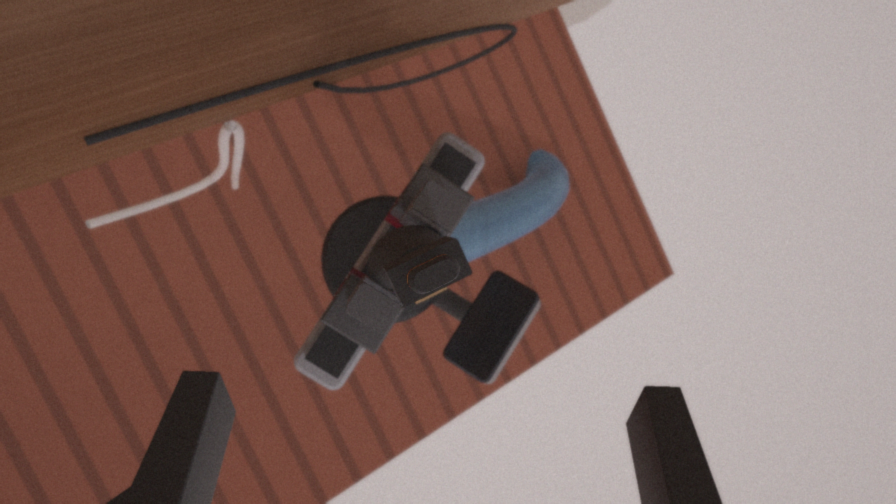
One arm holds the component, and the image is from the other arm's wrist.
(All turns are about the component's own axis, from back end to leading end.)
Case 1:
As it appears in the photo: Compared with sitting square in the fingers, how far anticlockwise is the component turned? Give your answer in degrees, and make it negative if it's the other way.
-32
